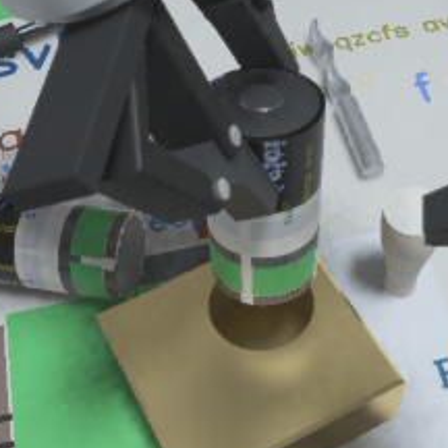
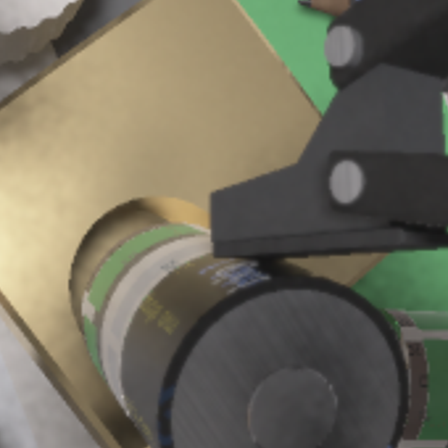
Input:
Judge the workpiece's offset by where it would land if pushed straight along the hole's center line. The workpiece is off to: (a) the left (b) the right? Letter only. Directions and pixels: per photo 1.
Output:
b

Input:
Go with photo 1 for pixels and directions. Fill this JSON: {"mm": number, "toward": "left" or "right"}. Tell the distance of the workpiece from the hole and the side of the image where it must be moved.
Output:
{"mm": 2.2, "toward": "left"}

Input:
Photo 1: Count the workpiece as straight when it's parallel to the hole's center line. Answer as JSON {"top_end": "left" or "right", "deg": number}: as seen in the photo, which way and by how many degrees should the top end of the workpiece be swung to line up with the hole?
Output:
{"top_end": "left", "deg": 2.8}

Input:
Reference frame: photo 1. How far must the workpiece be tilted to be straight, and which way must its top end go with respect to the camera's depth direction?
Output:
10.2 degrees, top end toward the camera

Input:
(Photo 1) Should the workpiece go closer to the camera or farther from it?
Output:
Closer

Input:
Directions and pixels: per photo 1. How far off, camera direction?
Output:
4.8 mm too far from the camera.

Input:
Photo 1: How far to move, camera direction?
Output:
4.8 mm toward the camera.
